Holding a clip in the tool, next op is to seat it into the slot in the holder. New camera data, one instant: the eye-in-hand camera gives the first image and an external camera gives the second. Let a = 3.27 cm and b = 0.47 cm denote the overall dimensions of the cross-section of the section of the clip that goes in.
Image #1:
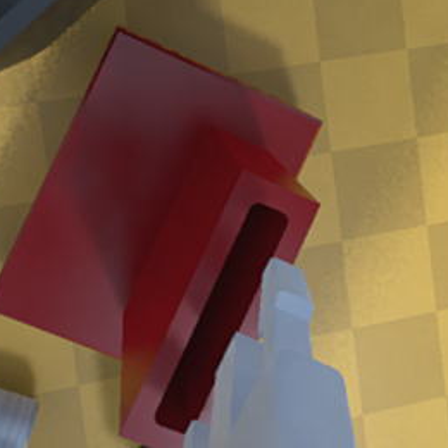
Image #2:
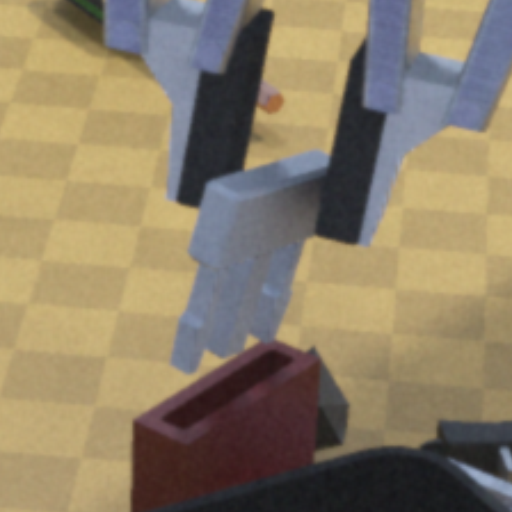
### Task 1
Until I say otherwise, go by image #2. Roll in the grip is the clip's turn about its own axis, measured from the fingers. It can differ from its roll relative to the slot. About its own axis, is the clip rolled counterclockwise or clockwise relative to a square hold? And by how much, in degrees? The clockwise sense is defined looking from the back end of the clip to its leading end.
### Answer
clockwise, 24°
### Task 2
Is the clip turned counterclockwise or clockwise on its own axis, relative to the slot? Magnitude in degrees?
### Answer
counterclockwise, 2°
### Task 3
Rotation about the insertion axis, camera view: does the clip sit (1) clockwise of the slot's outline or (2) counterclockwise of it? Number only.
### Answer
2
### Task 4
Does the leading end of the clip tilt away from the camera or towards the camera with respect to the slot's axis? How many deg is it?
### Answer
towards, 5°
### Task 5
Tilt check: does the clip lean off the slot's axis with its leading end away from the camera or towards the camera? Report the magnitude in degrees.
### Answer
towards, 5°
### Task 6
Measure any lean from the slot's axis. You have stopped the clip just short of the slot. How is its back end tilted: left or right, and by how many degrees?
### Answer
Right, 13°
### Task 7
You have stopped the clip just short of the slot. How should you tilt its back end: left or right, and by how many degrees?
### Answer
Left, 13°
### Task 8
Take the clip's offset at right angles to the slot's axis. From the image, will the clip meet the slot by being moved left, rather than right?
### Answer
No
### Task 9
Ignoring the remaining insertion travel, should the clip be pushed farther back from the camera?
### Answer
No.
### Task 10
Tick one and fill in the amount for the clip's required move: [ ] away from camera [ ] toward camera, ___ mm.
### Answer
Toward camera, 2.6 mm
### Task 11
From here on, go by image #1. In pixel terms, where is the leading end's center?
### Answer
(242, 356)
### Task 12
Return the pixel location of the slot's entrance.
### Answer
(221, 318)
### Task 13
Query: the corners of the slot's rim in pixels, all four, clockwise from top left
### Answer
(253, 199), (291, 216), (190, 437), (150, 422)
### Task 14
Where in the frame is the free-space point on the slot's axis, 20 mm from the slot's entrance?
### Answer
(247, 404)
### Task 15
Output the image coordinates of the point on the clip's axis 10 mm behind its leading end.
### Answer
(239, 413)
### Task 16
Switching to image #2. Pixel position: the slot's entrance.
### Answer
(228, 388)
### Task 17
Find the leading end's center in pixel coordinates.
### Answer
(223, 351)
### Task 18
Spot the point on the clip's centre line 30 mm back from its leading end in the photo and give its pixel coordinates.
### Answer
(267, 206)
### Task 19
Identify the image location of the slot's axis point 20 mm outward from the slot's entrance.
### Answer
(233, 294)
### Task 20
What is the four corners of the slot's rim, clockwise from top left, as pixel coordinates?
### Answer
(157, 419), (271, 348), (297, 359), (184, 431)
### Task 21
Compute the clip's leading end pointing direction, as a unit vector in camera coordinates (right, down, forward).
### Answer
[-0.27, 0.83, 0.48]
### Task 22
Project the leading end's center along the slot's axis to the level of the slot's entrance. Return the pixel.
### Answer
(221, 381)
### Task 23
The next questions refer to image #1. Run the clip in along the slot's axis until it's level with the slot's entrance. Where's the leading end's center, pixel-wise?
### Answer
(234, 332)
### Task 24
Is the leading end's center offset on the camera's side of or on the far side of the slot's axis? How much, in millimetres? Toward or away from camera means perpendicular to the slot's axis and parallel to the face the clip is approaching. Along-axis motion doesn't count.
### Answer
far side, 2.7 mm
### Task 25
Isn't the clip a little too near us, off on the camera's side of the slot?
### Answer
No
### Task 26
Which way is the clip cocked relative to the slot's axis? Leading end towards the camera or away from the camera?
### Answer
towards
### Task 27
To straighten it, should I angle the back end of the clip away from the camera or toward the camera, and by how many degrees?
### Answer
Toward the camera, 4 degrees
